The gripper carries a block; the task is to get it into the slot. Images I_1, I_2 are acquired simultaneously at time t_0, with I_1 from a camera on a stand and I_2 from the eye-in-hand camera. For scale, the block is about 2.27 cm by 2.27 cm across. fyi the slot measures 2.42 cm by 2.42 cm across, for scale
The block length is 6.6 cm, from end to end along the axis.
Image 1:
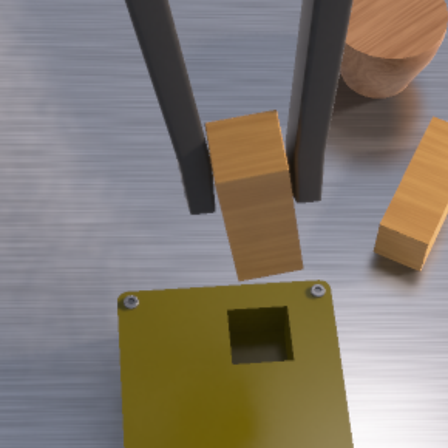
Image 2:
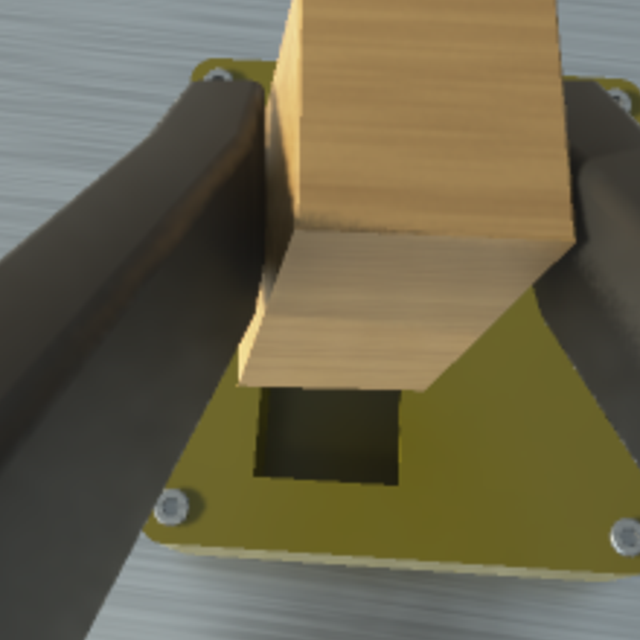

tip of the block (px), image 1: [266, 247]
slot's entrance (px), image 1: [260, 334]
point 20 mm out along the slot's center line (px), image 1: [262, 310]
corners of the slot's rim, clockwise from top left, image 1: [226, 309], [287, 306], [294, 360], [232, 364]
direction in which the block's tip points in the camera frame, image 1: [0.08, 0.49, 0.86]
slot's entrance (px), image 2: [330, 405]
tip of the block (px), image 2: [332, 294]
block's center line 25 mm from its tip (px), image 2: [361, 237]
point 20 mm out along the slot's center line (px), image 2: [326, 386]
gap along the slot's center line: 72 mm
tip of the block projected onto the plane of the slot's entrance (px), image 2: [343, 385]
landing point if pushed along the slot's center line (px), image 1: [255, 342]
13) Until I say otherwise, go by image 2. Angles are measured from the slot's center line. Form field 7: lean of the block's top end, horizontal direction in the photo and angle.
Right, 9°
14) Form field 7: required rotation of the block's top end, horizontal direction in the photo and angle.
Left, 9°
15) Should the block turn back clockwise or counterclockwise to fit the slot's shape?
clockwise
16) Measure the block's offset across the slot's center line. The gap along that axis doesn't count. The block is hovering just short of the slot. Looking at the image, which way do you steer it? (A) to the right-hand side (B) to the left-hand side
B
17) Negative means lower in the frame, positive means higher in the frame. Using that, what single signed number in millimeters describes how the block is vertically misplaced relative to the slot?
+3 mm
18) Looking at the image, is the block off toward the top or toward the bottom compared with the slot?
It's off toward the top of the image.
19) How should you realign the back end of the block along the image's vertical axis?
Tilt it down
